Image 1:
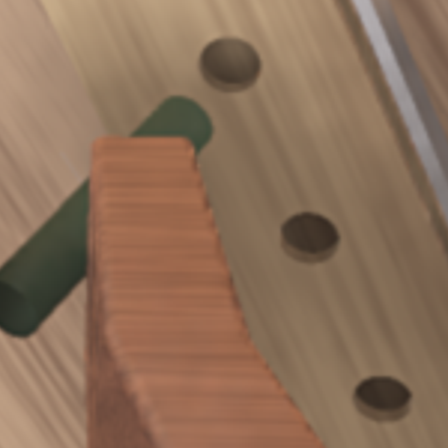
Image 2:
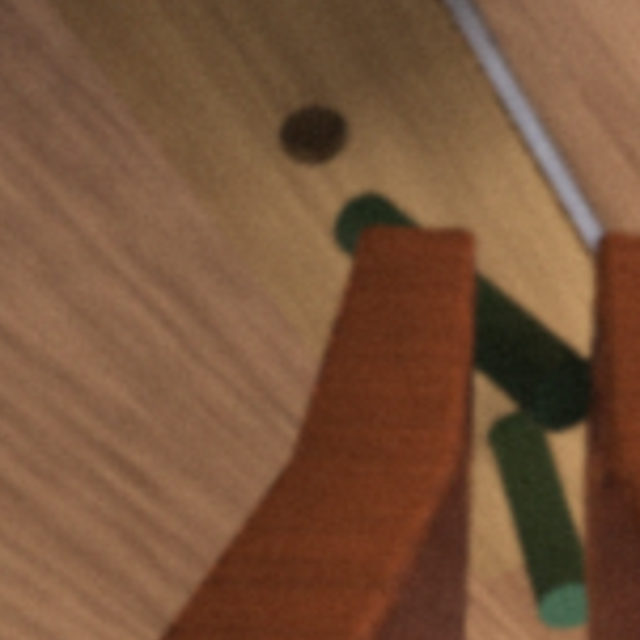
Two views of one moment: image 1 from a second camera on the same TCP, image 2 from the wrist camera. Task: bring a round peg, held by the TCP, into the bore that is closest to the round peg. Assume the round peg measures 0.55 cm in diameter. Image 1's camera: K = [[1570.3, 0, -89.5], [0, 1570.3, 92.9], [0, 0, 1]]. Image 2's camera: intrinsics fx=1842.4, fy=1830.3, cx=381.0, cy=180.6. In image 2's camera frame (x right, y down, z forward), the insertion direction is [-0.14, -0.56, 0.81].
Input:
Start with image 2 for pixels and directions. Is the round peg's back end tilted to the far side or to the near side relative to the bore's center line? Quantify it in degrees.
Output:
Near side, 5°

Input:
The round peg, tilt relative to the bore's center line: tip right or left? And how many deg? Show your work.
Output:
Tip at (364,224)
20 mm back along its center line: (498,337)
If it were straight, that would be at (403,392)
The difference has a component of 104.4 px right
At about 14.51 px/mm, that's 104.4 / 14.51 = 7.2 mm
Its back end leans asin(7.2 / 20) = 21° that way, so its tip points left
Answer: Left, 21°

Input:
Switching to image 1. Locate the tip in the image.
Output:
(185,122)

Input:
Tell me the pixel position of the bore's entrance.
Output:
(229,65)

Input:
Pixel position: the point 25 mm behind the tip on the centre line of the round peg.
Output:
(34,281)

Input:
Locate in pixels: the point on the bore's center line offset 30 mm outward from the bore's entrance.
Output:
(187,223)

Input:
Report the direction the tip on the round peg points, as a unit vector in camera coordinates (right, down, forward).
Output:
[0.59, -0.49, 0.64]

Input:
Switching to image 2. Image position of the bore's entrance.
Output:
(313,135)

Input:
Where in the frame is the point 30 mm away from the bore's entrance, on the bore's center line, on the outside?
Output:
(362,366)

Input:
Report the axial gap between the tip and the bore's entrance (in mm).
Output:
13.0 mm

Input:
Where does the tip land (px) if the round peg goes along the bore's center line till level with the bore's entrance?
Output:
(343,134)

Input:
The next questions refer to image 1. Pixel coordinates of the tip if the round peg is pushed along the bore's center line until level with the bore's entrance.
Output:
(204,61)
